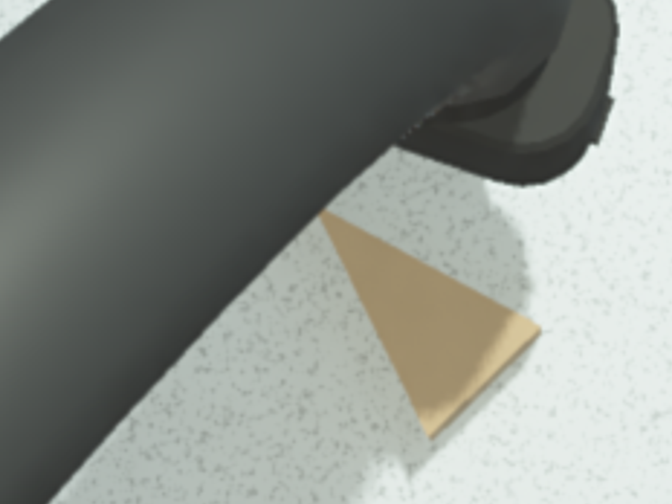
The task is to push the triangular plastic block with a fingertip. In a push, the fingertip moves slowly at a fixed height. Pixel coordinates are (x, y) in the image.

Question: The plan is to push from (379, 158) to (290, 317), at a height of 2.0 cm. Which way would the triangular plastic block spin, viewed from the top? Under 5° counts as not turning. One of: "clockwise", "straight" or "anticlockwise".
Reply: anticlockwise
